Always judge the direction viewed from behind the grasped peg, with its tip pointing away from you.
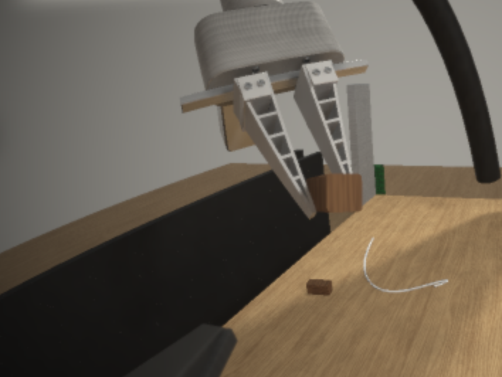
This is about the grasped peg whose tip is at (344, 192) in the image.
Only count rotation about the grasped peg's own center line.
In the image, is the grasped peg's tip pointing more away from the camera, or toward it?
toward
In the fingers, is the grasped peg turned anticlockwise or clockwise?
anticlockwise
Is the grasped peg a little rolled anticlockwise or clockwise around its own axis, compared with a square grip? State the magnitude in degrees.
anticlockwise, 17.6°
